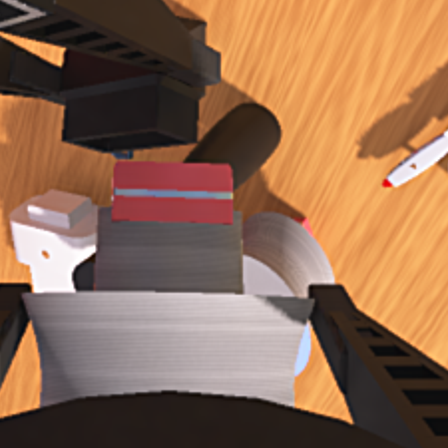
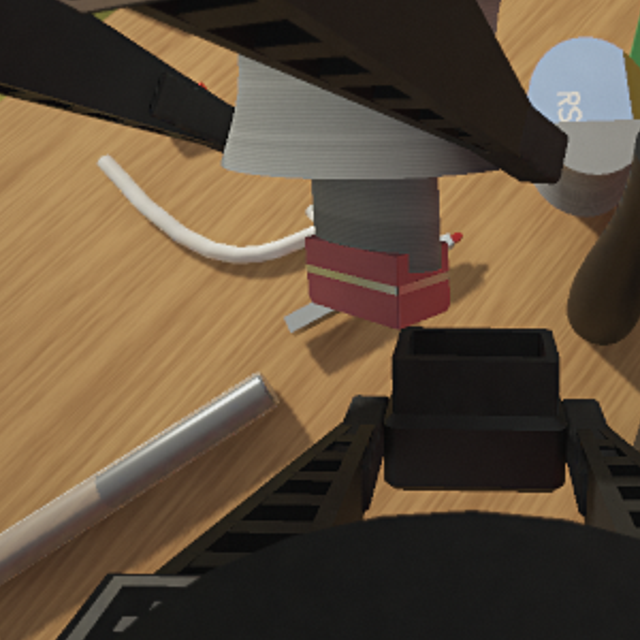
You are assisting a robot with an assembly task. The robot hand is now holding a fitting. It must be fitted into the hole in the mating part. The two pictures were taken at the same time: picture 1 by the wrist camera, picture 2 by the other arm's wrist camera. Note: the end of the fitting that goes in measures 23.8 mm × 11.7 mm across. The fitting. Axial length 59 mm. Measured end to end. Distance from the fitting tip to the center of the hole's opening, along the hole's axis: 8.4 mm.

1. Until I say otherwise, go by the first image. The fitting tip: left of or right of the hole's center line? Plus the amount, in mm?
9.6 mm right

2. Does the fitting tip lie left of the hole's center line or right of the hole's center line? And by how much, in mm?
9.6 mm right

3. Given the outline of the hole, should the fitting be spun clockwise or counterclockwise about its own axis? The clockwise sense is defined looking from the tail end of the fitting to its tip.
Counterclockwise

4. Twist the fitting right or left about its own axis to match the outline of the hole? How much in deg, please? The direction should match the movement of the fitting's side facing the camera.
41° left

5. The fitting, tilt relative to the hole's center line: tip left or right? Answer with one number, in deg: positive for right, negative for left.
-1

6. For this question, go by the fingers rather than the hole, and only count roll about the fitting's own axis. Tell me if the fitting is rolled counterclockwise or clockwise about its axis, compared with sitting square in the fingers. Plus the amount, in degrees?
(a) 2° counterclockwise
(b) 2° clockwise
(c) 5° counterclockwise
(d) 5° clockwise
d

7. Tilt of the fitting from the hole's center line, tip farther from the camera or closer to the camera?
Farther

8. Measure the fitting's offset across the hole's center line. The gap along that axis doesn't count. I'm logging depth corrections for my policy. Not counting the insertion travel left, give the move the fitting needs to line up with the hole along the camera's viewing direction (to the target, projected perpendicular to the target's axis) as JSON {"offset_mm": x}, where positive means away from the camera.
{"offset_mm": 15.1}

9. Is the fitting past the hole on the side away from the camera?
No

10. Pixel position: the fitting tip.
x=171, y=168

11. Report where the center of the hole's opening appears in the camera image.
x=128, y=142

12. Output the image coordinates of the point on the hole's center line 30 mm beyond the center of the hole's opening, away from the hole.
x=120, y=276

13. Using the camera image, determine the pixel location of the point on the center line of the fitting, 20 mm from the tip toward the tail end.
x=169, y=268

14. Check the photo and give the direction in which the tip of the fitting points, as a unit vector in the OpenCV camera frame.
[0.02, -0.94, 0.35]

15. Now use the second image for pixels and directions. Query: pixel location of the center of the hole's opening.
x=476, y=343

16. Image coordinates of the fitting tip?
x=377, y=306

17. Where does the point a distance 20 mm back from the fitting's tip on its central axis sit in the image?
x=371, y=191

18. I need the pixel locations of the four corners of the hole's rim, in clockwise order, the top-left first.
x=412, y=330, x=541, y=332, x=546, y=357, x=405, y=354

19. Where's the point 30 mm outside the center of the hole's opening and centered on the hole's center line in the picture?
x=478, y=178

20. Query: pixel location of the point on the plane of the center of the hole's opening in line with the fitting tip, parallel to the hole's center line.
x=378, y=353

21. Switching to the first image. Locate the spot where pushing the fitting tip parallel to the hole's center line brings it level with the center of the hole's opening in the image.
x=172, y=128

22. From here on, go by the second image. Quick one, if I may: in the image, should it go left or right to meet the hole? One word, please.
right

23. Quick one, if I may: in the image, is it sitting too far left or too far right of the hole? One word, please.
left
